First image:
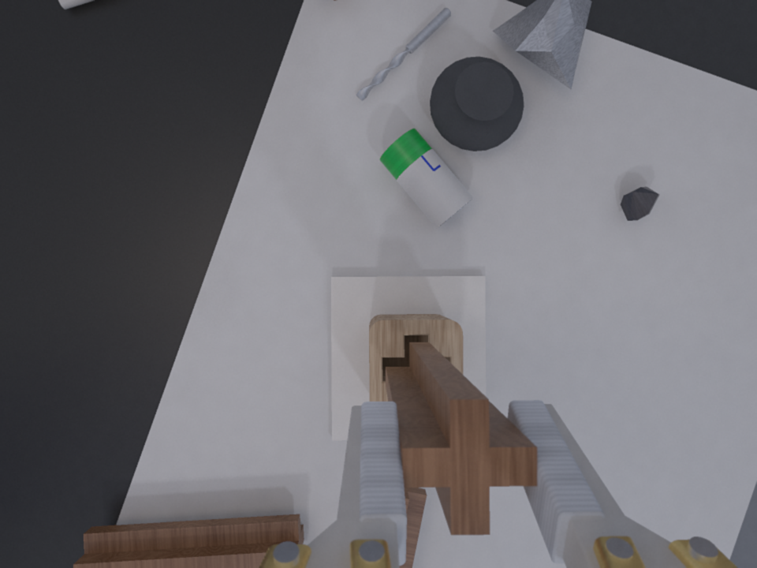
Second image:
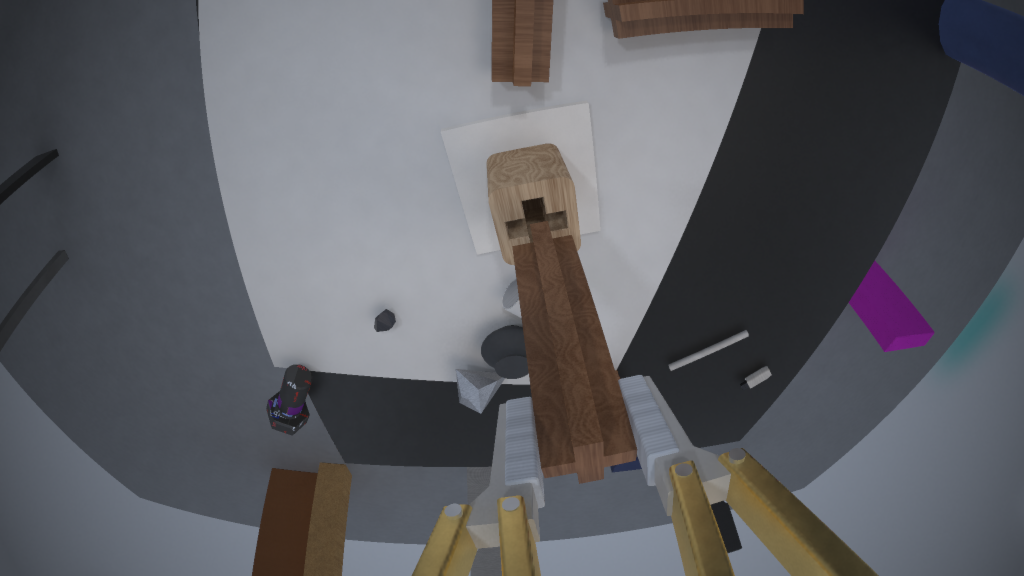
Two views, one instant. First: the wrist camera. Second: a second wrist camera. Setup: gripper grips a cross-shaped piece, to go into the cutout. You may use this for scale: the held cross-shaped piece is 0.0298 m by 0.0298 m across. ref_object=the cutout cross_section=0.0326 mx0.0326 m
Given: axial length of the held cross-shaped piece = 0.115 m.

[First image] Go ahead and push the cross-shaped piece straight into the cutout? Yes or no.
Yes. It's lined up and straight, so guide it straight in.
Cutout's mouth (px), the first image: (416, 369)
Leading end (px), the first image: (419, 376)
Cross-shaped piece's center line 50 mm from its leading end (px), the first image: (433, 402)
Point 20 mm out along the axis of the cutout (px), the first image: (420, 376)
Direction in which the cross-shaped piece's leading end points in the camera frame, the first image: [-0.01, 0.01, 1.00]
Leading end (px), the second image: (543, 247)
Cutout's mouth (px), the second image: (537, 225)
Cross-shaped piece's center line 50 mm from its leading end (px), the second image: (559, 318)
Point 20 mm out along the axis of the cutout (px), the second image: (542, 247)
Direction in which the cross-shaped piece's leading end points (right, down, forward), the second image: [-0.09, -0.67, 0.74]
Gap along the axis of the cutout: 20 mm
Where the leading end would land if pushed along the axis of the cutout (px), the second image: (538, 225)
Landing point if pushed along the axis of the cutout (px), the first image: (415, 369)
